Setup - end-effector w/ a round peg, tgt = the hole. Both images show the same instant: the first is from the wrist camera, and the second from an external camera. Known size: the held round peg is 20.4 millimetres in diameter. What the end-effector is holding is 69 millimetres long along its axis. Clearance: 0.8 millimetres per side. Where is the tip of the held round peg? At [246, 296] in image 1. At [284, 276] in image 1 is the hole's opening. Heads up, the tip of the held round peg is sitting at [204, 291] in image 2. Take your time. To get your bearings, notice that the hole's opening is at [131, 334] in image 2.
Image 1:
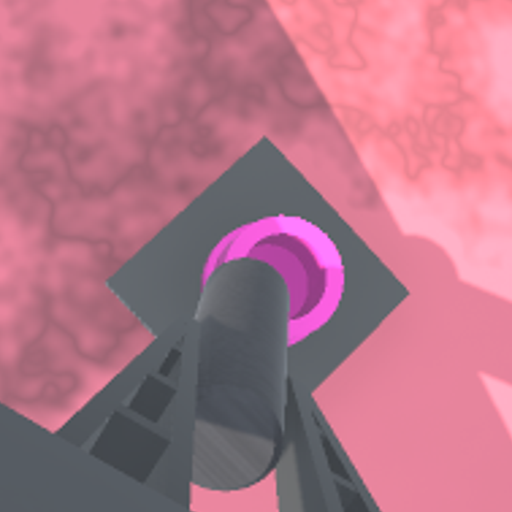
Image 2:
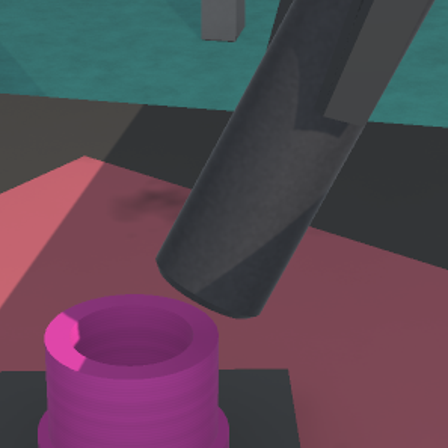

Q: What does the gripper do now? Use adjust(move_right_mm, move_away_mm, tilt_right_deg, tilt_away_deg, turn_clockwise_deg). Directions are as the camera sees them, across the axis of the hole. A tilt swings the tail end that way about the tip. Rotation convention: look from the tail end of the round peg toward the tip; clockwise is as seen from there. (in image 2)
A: adjust(-12.8, 3.6, -28, -10, 0)
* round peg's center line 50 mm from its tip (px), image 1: [230, 392]
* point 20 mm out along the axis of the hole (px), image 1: [304, 266]
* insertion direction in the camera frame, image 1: [-0.18, 0.08, 0.98]
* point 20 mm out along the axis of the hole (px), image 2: [129, 232]
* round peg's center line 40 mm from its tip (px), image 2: [315, 88]
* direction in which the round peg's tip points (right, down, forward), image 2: [-0.46, 0.87, 0.20]
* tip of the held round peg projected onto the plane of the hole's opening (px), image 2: [204, 344]
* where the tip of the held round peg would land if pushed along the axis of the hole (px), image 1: [238, 300]
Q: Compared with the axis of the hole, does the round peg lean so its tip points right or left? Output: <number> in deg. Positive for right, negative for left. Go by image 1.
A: 13.3
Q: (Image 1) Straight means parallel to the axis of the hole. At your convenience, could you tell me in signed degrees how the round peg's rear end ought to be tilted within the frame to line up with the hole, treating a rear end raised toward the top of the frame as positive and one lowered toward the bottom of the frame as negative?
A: +25.8°
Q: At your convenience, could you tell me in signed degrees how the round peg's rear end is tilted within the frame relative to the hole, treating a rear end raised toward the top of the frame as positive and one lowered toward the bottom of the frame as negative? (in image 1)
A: -25.8°
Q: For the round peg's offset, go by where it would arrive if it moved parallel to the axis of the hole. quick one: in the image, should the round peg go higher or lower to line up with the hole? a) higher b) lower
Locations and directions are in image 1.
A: a
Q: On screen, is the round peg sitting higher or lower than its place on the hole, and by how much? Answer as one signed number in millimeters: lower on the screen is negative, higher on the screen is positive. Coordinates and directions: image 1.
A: -6 mm
